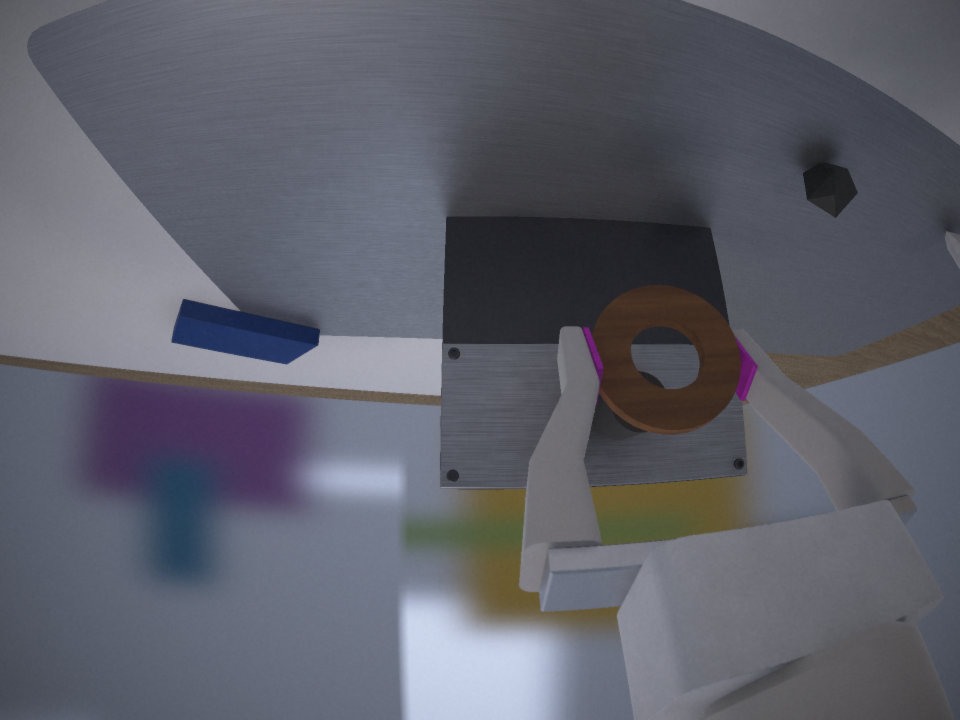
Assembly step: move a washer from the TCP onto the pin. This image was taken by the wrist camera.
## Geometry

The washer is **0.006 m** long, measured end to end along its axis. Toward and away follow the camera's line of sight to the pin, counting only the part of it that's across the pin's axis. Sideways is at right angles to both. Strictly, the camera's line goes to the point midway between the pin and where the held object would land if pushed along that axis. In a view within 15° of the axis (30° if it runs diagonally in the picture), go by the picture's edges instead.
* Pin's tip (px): (639, 401)
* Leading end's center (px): (664, 359)
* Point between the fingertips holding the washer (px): (656, 345)
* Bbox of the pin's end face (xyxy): [610, 371, 668, 432]
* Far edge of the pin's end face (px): (663, 386)
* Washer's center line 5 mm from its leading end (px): (667, 353)
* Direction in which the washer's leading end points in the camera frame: [0.11, 0.41, 0.91]
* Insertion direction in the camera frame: [0.00, 0.26, 0.96]
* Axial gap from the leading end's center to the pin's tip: 25.9 mm
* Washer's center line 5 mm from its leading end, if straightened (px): (669, 355)
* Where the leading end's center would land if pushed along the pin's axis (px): (640, 376)
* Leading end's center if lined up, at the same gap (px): (664, 387)
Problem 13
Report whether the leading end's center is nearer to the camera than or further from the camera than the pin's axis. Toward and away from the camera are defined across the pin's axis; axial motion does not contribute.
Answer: Further
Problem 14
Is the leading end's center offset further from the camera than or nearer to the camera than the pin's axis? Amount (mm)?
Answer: 5.7 mm further
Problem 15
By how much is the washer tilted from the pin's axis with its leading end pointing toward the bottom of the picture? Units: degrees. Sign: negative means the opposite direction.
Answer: 11
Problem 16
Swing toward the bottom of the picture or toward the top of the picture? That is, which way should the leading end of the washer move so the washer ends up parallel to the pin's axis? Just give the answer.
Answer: Up
